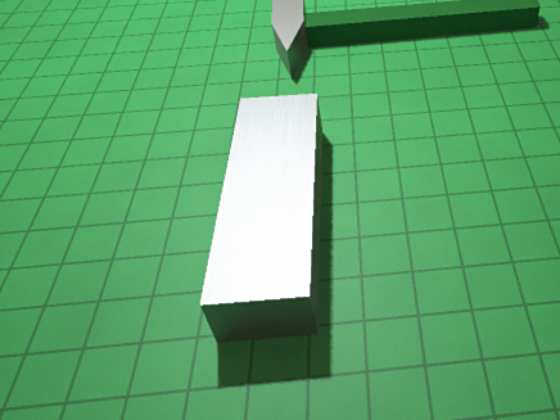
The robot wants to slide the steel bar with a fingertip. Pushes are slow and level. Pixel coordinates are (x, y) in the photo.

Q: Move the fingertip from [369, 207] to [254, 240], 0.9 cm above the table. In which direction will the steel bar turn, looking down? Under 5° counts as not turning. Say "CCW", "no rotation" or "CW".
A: CW
